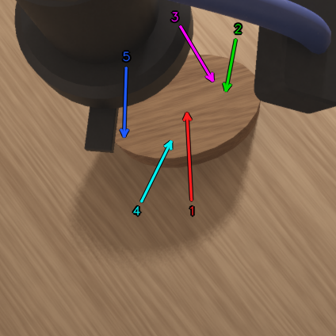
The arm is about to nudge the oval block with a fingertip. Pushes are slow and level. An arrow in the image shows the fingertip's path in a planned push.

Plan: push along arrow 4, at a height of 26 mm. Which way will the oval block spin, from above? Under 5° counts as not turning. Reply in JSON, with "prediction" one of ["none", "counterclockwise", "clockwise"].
{"prediction": "none"}

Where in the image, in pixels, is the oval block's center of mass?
(185, 112)

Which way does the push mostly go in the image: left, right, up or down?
up

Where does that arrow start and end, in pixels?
From (141, 201) to (170, 141)
